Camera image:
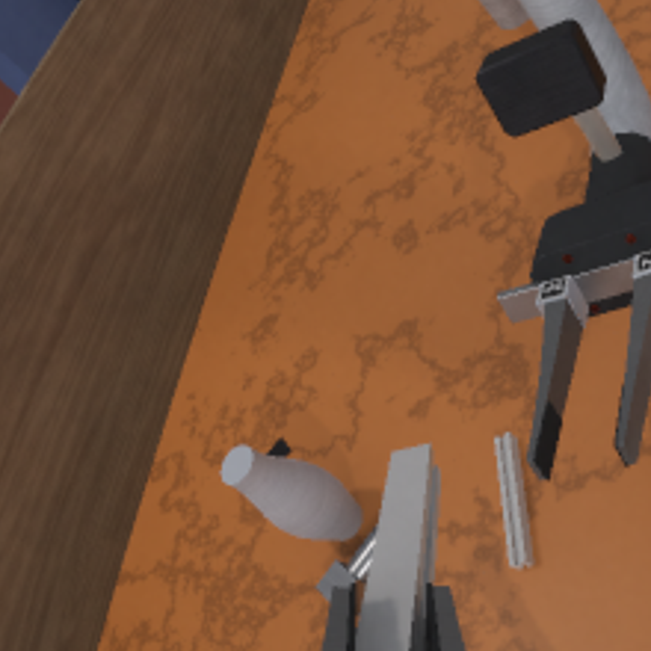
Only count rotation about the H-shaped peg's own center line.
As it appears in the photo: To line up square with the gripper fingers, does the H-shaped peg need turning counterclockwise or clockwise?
Clockwise
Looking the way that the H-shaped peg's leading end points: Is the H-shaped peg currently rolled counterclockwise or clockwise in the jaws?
Counterclockwise
